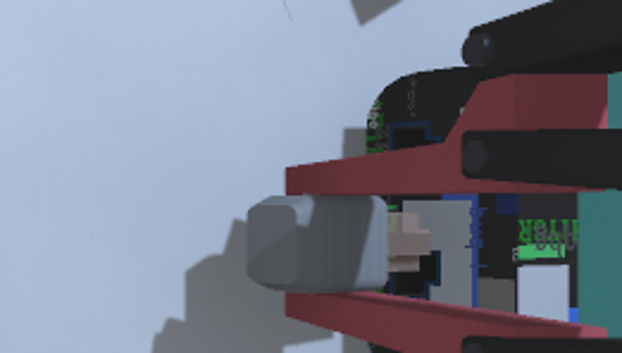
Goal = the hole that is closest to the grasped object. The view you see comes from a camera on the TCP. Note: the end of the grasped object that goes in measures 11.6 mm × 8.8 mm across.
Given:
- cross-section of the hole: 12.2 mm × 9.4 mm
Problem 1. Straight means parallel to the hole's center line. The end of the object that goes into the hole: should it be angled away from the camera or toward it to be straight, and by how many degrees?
Toward the camera, 6°
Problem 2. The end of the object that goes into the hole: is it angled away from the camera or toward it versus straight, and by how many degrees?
Away from the camera, 6°
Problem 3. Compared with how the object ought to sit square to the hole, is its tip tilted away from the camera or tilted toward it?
Away from the camera
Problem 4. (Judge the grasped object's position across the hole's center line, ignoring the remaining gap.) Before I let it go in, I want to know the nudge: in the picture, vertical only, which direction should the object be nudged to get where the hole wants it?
Down
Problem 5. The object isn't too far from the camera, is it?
No, it isn't.
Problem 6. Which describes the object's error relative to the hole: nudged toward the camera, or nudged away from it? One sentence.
It's nudged toward the camera.
